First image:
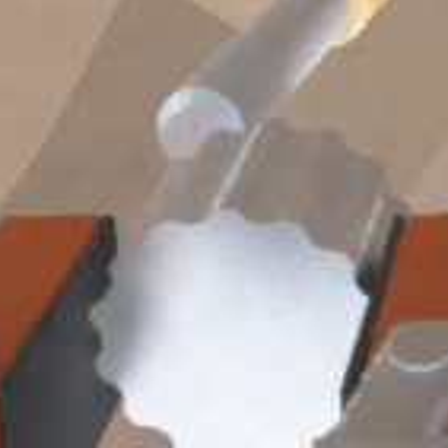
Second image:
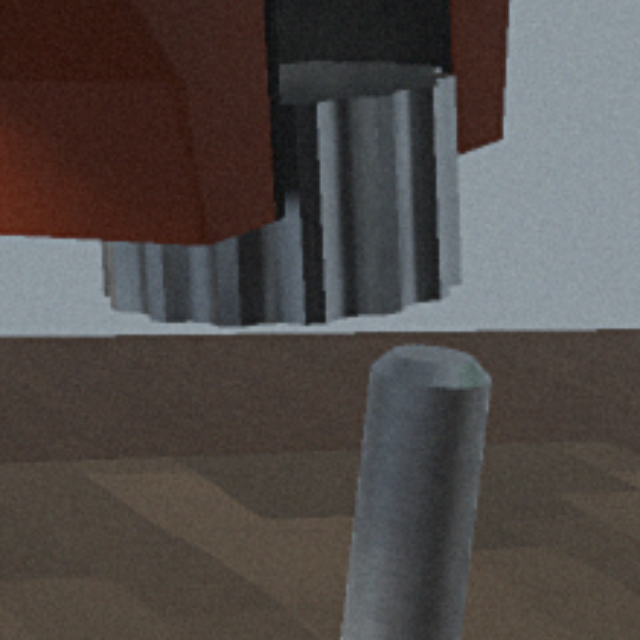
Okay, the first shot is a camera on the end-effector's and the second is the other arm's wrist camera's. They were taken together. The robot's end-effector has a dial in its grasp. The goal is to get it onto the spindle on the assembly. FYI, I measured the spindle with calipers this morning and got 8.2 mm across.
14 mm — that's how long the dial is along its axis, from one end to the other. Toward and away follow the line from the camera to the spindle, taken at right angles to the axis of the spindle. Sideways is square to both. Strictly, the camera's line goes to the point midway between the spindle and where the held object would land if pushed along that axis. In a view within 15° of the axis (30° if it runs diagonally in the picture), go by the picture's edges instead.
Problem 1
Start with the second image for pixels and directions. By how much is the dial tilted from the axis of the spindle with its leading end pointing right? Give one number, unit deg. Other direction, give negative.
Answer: 8
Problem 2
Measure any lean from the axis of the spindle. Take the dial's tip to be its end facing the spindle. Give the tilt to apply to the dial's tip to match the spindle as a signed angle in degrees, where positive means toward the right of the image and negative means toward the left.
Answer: -8°
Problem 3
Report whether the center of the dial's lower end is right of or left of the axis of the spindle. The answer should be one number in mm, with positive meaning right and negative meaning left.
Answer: -10
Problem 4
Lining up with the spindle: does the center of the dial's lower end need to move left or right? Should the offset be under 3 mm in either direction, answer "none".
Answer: Right
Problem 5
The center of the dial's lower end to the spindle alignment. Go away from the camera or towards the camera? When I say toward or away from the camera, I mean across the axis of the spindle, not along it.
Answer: Away
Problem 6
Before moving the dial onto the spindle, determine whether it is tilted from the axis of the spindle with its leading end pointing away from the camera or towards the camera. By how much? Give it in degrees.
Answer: Away, 1°
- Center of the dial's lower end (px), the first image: x=282, y=237
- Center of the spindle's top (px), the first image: x=194, y=136
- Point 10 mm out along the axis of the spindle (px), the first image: x=146, y=186
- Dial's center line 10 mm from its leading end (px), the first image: x=250, y=311
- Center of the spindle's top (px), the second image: x=433, y=354
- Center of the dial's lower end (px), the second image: x=282, y=288
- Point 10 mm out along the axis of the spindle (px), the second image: x=449, y=210
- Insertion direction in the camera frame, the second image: [-0.09, 0.98, 0.18]
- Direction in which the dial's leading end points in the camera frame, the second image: [0.05, 0.98, 0.19]
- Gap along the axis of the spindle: 4 mm
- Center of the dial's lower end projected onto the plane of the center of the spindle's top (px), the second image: x=275, y=354
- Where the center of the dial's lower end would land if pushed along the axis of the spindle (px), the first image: x=299, y=213
